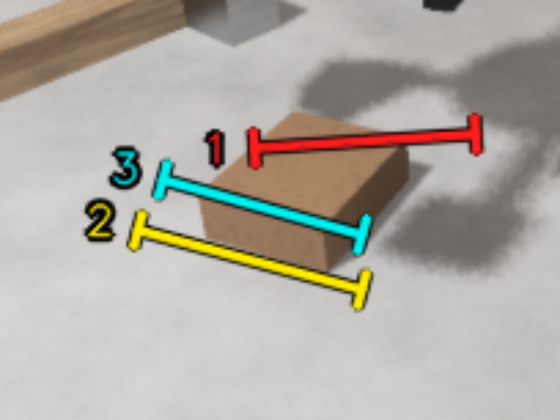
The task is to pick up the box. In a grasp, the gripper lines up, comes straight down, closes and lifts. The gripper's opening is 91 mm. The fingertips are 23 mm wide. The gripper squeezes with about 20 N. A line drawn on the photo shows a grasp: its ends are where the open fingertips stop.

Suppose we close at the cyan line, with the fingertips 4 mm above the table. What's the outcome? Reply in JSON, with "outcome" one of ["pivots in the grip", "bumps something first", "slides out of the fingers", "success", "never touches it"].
{"outcome": "success"}
